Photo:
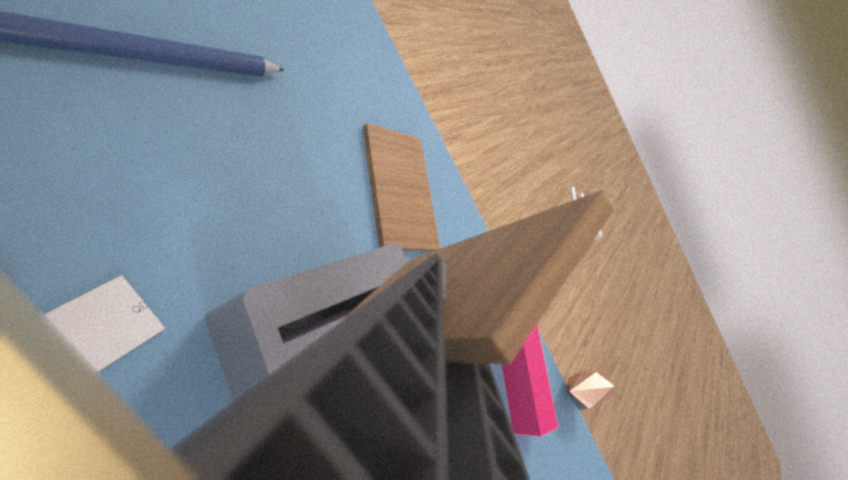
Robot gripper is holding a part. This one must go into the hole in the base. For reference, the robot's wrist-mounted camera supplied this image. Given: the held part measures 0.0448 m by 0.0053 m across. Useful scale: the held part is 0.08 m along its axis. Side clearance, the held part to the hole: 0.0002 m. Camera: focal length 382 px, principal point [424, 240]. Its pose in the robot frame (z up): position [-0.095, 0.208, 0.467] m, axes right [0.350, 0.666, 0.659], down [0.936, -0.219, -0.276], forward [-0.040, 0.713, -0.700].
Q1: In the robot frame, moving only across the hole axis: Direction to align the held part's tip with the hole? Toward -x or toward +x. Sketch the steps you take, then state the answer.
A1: Move toward the bottom of the picture ≈ -0.5 mm, along [0.99, -0.11, 0.00]
Move further from the camera ≈ -4.7 mm, along [0.11, 0.99, 0.00]
x: -0.5 × 0.99 + -4.7 × 0.11 = -1.0 mm
Final answer: -x
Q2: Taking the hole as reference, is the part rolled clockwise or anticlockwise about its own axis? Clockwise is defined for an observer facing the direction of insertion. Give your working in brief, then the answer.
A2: Across its tip, its midline runs from [367, 296] to [376, 308]
Matched to the hole, that would run from [369, 295] to [374, 310]
So it's rolled about 19° anticlockwise
Final answer: Anticlockwise
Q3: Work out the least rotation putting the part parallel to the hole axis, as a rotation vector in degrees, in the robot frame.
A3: [-10, -1, 0]
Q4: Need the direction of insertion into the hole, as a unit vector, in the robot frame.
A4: [0.00, 0.00, -1.00]
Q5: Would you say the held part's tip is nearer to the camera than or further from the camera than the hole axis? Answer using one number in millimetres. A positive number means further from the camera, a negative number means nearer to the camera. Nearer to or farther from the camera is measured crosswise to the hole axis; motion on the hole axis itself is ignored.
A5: 4.7
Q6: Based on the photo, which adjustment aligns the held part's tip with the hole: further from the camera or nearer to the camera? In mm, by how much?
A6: 4.7 mm nearer
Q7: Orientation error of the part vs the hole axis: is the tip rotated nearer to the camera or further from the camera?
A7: Further
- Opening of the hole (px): [338, 311]
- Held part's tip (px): [372, 302]
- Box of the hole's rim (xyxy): [277, 285, 386, 344]
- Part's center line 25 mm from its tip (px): [408, 295]
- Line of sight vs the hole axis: 30°
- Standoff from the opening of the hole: 15.0 mm
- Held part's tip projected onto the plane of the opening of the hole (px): [349, 309]
